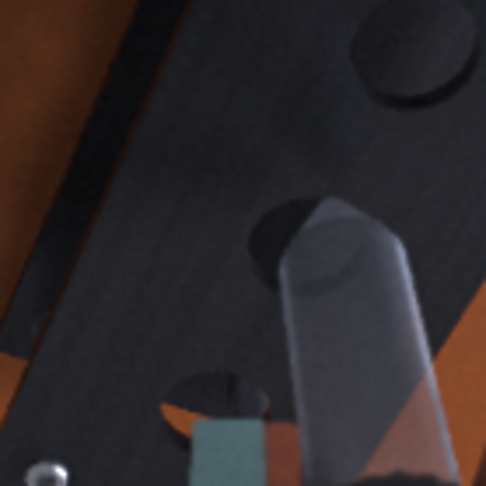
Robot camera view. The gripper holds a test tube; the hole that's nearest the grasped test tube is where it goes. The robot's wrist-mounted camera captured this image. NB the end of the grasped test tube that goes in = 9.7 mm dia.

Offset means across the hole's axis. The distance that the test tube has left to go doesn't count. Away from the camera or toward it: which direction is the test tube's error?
Toward the camera.
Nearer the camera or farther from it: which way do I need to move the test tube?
Farther from it.
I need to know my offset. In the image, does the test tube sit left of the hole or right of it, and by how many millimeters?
Right of it, 2.6 mm
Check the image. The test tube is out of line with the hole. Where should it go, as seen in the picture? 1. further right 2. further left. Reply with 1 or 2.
2
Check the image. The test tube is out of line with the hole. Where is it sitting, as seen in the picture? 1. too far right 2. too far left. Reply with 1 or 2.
1
